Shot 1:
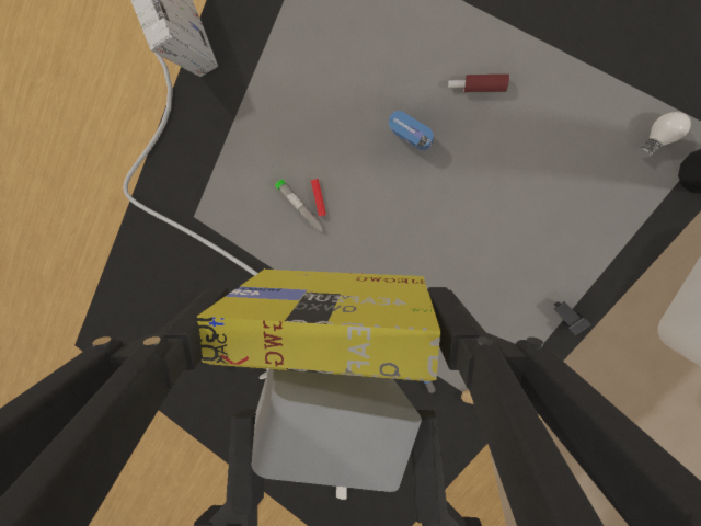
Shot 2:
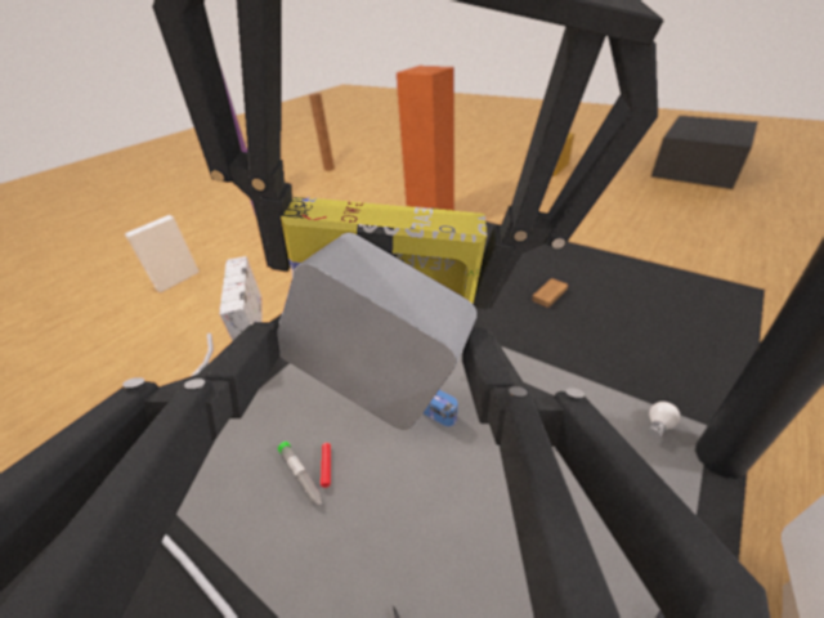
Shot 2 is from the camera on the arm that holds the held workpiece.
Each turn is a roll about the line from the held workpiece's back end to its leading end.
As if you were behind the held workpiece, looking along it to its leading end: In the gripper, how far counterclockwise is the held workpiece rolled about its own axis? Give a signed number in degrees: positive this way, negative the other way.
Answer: -21.6
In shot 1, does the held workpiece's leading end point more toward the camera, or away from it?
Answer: Toward
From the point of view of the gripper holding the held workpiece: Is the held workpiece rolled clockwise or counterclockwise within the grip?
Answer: Clockwise
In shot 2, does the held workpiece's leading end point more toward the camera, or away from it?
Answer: Away
